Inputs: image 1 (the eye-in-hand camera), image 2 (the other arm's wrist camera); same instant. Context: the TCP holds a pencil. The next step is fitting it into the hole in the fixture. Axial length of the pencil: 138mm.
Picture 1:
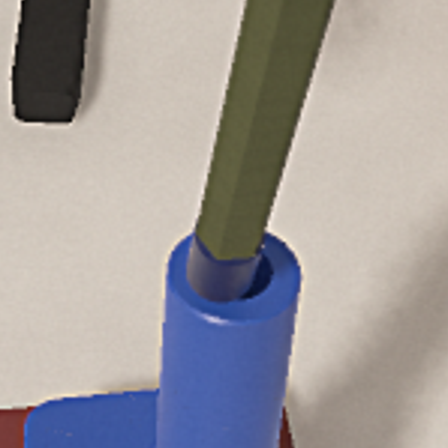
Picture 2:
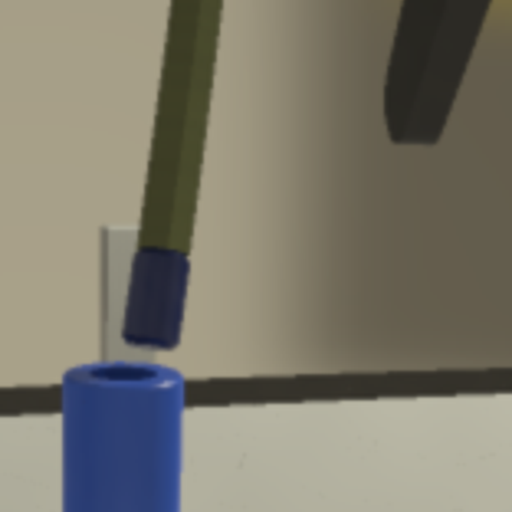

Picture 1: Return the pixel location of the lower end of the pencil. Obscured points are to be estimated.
(219, 274)

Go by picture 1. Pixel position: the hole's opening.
(234, 271)

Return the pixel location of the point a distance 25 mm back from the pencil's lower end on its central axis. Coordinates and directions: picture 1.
(241, 190)

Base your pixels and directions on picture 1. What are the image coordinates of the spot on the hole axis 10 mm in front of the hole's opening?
(240, 217)

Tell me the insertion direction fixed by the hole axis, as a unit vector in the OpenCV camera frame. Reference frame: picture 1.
[-0.12, 0.67, 0.73]

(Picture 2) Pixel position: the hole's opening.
(123, 373)

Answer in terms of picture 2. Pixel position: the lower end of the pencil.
(149, 347)

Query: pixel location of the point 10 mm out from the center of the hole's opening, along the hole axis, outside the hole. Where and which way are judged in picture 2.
(124, 302)

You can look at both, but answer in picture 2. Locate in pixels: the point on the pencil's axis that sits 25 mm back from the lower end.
(173, 177)

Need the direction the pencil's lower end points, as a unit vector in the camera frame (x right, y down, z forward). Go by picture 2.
[-0.15, 0.99, -0.01]

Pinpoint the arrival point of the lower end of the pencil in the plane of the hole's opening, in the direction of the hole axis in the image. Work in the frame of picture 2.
(148, 370)

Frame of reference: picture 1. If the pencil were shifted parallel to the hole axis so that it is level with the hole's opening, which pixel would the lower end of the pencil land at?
(217, 291)

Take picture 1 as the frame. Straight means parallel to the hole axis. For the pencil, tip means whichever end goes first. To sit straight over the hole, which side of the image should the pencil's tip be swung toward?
Right

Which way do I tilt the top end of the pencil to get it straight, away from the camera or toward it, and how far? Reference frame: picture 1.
Away from the camera, 18 degrees

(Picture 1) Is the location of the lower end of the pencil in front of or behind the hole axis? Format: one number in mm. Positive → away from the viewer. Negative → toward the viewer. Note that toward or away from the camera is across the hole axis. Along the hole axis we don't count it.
-3.7

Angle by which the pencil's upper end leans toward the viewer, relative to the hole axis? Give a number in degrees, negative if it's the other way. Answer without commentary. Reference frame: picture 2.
-17

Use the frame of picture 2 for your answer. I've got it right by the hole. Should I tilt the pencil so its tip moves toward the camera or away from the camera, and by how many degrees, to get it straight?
Tip away from the camera, 17°
